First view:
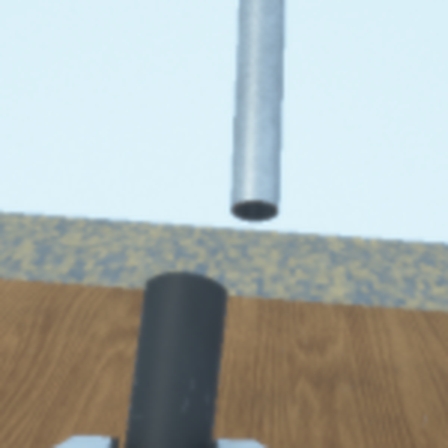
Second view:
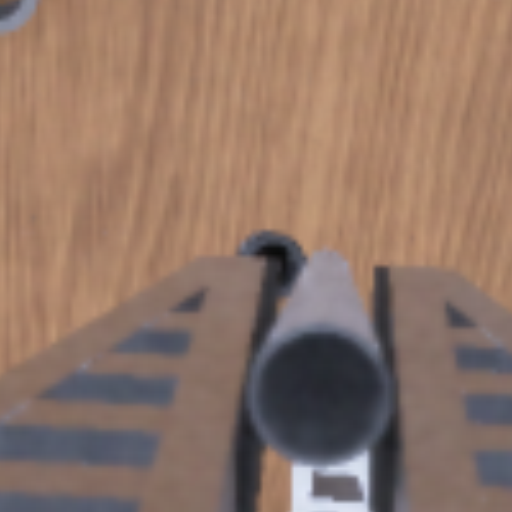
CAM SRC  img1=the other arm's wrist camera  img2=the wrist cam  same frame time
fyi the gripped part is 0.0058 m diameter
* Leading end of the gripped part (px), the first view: [254, 211]
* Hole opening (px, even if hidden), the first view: [186, 287]
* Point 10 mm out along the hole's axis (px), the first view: [196, 207]
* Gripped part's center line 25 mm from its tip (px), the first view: [261, 22]
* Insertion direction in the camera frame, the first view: [-0.11, 0.97, -0.23]
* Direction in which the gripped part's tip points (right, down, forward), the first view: [-0.05, 0.97, -0.23]
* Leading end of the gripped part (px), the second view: [326, 270]
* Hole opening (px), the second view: [273, 266]
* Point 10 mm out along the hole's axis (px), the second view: [275, 268]
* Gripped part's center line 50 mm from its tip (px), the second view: [326, 285]
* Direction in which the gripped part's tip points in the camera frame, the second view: [0.01, -0.02, 1.00]
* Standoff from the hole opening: 10.5 mm
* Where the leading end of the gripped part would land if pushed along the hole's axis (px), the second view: [322, 268]
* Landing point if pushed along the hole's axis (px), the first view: [246, 295]

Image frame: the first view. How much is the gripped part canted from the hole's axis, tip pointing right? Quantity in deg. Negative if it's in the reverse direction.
3.6

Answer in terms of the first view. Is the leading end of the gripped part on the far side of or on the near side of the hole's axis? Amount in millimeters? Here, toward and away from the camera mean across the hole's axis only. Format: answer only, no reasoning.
Far side, 0.3 mm

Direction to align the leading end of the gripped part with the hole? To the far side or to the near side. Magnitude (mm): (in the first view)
Near side, 0.3 mm

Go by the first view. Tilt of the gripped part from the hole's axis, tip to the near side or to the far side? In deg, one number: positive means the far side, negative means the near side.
0.4

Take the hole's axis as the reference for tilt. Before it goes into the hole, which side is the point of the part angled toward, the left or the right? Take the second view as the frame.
It's angled toward the right.

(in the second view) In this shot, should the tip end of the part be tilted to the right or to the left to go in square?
It should be tilted to the left.
